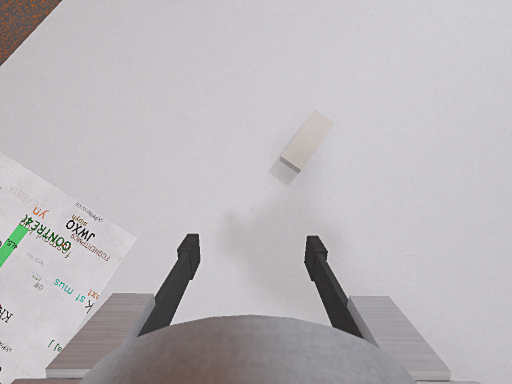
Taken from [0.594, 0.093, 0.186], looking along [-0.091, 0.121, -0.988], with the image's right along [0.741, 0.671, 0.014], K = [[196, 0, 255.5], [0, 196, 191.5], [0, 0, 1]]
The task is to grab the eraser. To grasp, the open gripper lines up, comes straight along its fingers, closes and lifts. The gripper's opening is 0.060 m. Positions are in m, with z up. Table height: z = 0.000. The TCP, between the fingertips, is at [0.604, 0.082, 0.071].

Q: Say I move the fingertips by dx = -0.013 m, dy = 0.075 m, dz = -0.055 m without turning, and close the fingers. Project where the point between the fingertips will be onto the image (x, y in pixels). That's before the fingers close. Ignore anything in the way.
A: [297, 166]

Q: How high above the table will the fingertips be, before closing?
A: 0.016 m

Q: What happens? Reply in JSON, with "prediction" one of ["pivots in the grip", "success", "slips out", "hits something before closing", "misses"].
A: {"prediction": "misses"}

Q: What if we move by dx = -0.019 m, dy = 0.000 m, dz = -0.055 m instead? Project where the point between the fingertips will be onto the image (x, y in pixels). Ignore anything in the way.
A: [236, 224]

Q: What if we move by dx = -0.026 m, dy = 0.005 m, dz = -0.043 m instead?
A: [233, 213]
